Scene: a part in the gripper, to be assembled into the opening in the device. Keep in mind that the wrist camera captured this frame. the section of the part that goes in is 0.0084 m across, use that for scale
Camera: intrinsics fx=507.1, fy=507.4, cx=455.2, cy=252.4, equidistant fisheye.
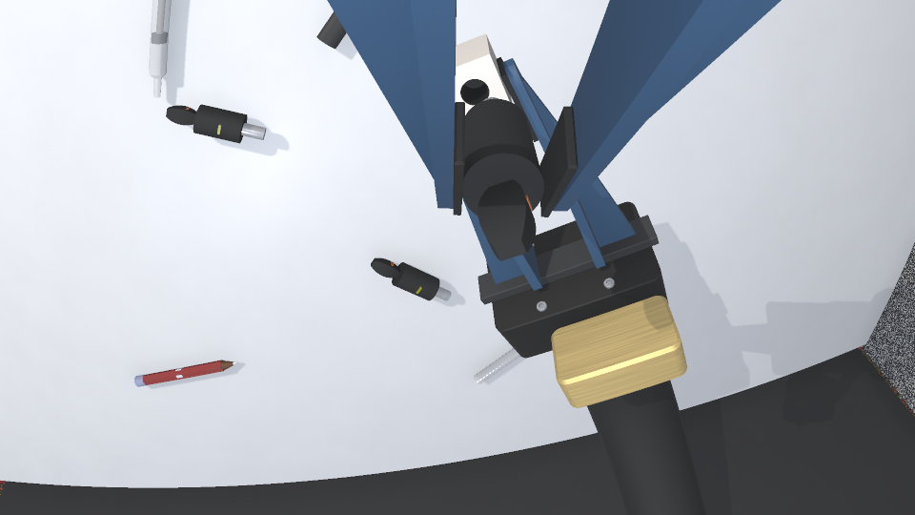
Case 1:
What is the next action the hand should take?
Move the part 4.8 mm left and 3.9 mm to the near side. Then slide it straight in.
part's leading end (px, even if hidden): (492, 109)
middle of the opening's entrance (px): (474, 92)
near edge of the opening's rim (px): (473, 79)
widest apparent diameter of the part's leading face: 26 px
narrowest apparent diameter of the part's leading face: 23 px
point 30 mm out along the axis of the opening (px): (477, 133)
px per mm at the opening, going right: 3.2
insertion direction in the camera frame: [0.01, -0.64, 0.77]
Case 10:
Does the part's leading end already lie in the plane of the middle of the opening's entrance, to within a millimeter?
no
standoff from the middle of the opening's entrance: 5.7 mm
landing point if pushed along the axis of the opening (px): (491, 102)
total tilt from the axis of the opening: 0°
